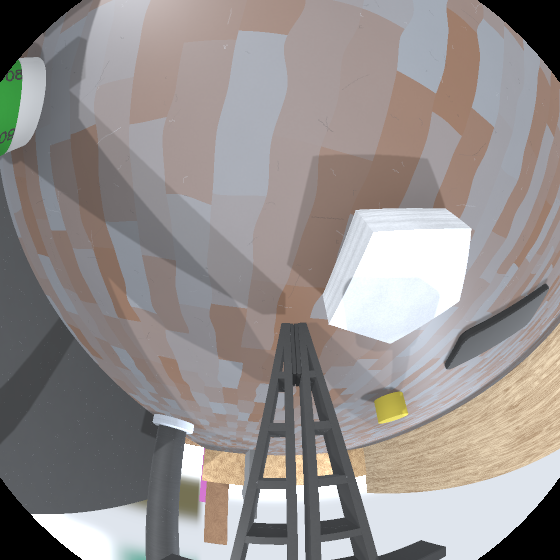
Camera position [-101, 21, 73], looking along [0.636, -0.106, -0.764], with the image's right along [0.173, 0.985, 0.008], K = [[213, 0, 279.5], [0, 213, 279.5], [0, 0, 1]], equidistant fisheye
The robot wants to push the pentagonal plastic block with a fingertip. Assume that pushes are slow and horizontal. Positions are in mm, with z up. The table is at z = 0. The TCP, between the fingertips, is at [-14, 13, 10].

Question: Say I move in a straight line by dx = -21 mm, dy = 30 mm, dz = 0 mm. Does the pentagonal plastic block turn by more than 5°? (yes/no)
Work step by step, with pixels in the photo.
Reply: The push goes from [293, 332] to [356, 294].
In the photo, it goes mostly right.
The center of mass is at [402, 280].
The push's line passes above the center of mass.
Pushing right, above the center of mass, turns it clockwise.
Answer: yes

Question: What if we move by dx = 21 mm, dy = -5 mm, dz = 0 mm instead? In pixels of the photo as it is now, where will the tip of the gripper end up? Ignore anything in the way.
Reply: [288, 353]

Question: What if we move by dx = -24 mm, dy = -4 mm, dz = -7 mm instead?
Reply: [276, 289]

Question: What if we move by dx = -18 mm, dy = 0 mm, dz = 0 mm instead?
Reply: [287, 308]

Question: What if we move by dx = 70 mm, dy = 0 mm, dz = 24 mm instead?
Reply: [306, 412]

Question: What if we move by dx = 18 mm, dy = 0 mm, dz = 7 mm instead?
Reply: [298, 361]
